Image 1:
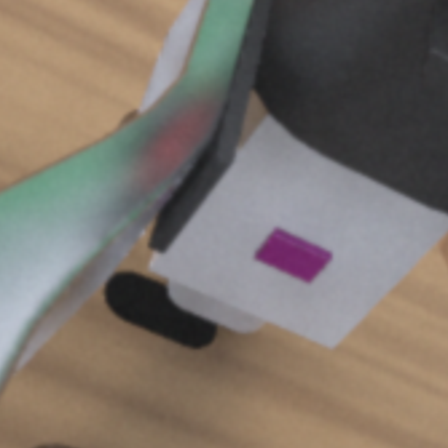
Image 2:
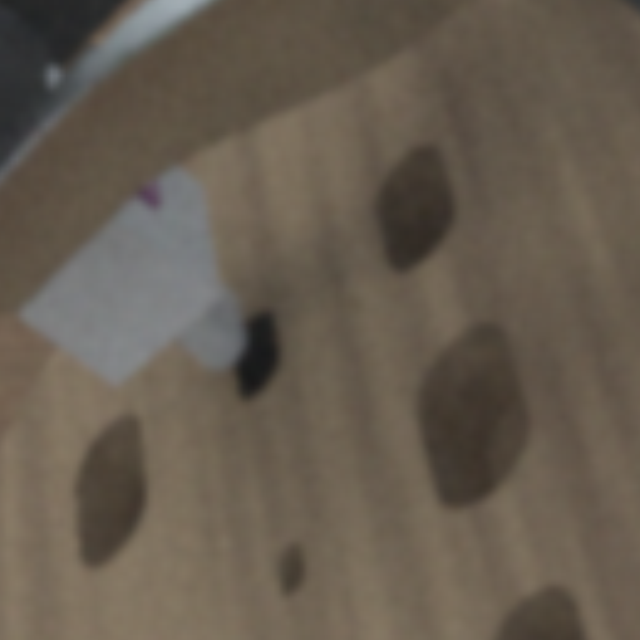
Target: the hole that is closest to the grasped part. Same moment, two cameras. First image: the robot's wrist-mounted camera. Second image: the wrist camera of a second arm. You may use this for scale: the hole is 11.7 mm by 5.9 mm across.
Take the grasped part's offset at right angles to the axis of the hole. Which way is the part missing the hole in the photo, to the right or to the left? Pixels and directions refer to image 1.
It's missing it to the right.

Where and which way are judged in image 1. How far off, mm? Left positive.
-3.5 mm

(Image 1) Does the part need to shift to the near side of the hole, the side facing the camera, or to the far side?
near

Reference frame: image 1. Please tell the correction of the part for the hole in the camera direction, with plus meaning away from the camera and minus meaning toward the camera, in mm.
-3.4 mm

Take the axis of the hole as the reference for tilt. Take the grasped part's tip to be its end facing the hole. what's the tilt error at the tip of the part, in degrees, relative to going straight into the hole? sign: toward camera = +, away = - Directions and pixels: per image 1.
-3°
